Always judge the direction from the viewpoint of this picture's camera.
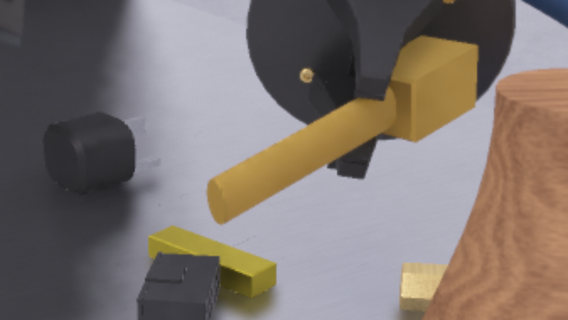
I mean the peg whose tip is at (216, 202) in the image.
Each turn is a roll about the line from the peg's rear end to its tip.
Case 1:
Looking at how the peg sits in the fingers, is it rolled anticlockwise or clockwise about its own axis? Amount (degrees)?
16 deg anticlockwise

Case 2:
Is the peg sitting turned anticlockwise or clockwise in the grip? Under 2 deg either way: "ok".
Anticlockwise
